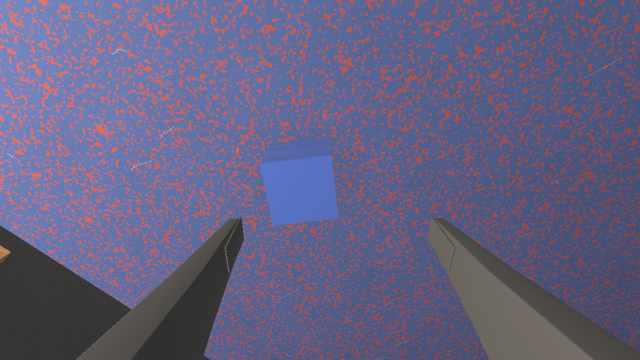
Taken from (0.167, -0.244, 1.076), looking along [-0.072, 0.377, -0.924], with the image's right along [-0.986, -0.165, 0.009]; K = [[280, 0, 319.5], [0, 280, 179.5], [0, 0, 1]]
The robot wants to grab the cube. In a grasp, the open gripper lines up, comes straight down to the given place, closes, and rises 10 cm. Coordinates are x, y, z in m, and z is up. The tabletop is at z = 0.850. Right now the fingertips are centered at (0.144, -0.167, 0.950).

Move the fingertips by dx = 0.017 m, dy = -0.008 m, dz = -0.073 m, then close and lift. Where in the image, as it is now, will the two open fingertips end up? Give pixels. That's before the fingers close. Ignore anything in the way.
(244, 163) and (375, 163)

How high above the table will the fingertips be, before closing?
0.027 m

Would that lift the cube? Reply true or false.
true

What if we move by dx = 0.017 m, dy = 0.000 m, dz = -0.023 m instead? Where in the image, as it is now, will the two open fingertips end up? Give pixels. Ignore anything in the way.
(223, 203) and (387, 203)

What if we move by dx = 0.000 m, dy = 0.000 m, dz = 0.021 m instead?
(231, 254) and (446, 253)

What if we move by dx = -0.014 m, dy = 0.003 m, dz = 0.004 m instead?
(267, 241) and (454, 240)
